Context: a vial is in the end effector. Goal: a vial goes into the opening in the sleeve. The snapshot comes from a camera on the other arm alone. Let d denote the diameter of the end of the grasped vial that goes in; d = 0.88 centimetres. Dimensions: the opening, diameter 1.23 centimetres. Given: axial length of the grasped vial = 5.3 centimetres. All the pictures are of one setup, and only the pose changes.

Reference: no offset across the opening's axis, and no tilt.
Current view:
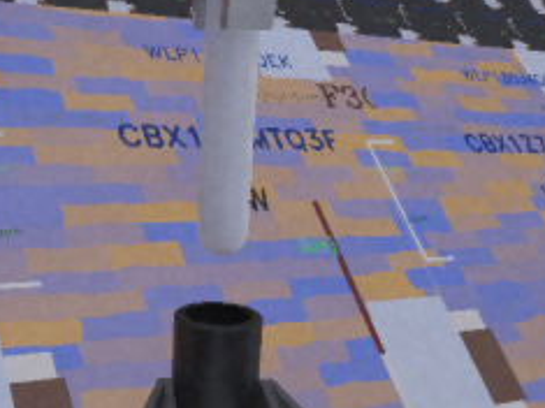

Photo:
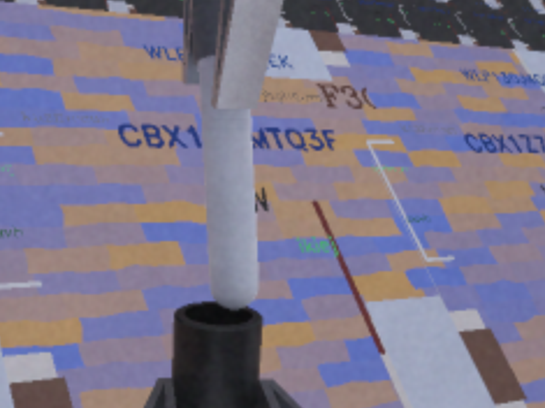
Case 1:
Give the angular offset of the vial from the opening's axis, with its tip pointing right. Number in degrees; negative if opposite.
6
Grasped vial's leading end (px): (235, 308)
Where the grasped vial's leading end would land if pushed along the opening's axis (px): (235, 313)

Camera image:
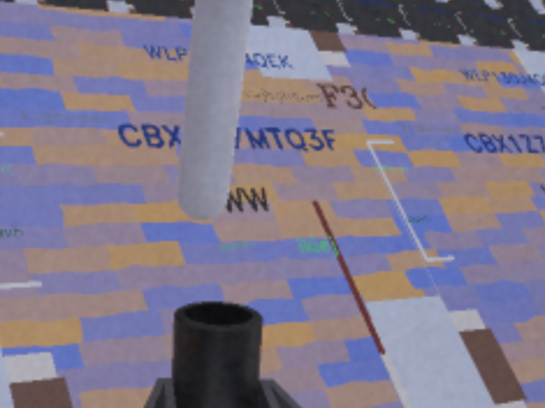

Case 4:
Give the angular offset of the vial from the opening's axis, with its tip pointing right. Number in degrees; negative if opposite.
-4
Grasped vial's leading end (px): (199, 218)
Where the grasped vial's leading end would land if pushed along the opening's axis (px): (195, 316)

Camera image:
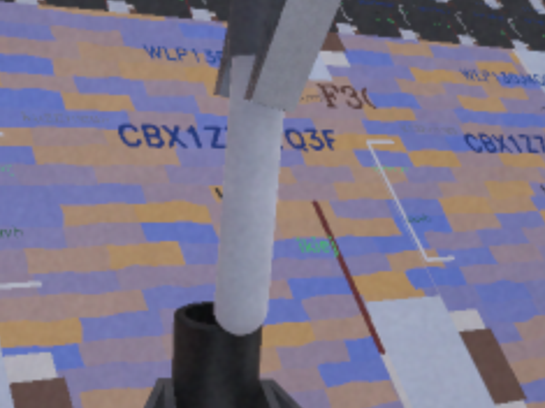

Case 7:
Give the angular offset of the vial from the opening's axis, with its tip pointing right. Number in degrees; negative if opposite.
-1
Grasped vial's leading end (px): (238, 333)
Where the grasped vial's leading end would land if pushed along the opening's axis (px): (238, 335)

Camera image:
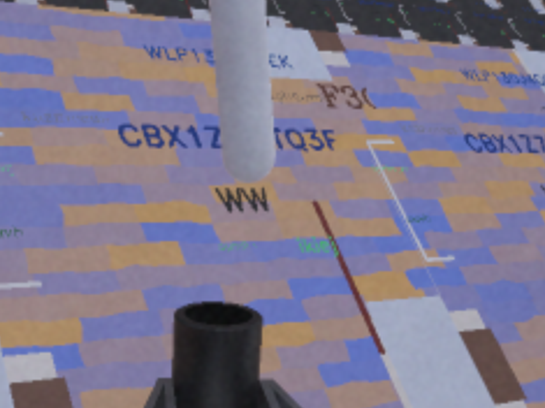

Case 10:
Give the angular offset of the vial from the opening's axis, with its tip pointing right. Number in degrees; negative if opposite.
8
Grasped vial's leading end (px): (250, 182)
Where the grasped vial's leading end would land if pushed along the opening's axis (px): (242, 319)

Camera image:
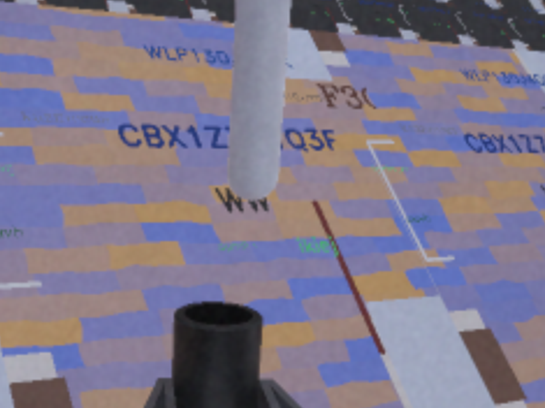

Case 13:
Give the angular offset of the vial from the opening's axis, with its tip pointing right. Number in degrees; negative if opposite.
0
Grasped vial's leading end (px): (251, 199)
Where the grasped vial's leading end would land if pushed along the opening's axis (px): (244, 312)
